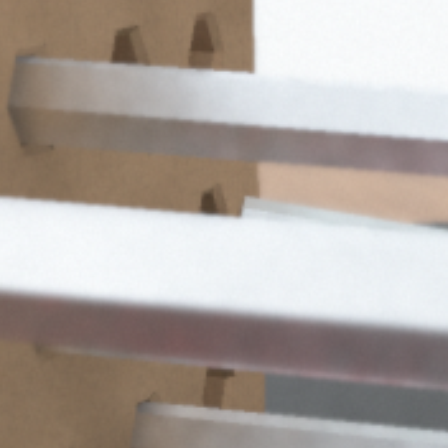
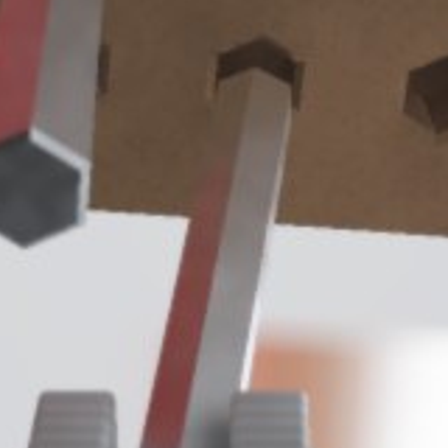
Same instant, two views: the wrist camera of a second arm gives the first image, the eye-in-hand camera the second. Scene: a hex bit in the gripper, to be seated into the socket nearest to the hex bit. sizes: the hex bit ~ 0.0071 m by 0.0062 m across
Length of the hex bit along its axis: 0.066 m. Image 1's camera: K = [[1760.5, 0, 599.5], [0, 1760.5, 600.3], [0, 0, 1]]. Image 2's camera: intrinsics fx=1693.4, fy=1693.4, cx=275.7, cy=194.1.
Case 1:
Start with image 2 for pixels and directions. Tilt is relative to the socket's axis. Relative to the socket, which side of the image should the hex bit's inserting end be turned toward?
Left

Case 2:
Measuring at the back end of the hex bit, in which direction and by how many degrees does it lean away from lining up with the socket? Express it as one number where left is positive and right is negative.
+12°

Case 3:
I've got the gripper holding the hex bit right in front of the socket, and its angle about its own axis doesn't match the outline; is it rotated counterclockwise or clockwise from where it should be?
It's rotated 7° counterclockwise from where it should be.

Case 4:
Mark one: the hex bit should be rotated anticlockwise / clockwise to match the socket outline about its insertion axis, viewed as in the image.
clockwise

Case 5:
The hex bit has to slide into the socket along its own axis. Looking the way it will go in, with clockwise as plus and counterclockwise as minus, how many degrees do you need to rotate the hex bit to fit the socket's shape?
+7°

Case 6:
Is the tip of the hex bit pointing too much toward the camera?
Yes

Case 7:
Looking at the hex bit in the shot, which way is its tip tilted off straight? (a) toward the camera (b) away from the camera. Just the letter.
a

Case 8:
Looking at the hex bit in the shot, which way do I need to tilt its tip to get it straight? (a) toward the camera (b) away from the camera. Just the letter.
b
